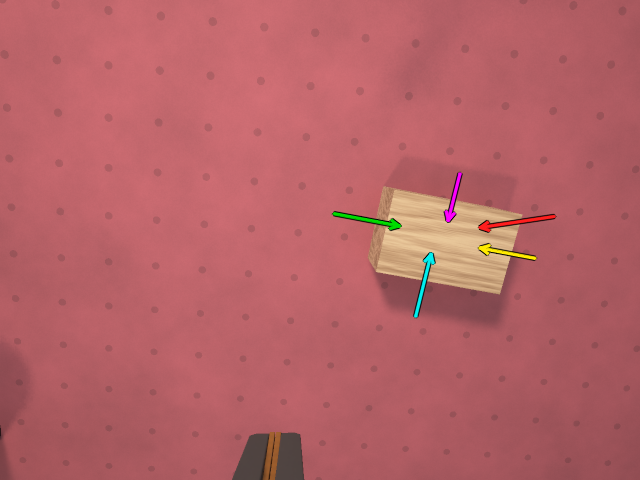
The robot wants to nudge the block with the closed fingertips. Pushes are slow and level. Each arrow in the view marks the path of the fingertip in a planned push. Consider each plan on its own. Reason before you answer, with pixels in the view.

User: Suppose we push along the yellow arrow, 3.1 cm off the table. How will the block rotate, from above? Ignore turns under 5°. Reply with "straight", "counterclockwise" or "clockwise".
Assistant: Center of mass: [438, 237]
Path: [534, 258] to [480, 248]
The line of the push goes through the center of mass.
That leaves almost no lever to turn it.
Answer: straight

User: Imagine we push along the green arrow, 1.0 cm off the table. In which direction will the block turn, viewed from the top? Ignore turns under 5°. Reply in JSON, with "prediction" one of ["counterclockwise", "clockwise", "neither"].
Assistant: Center of mass: [438, 237]
Path: [334, 213] to [398, 225]
Looking along the push, its line passes 0.2 cm left of the center of mass.
That leaves almost no lever to turn it.
Answer: {"prediction": "neither"}
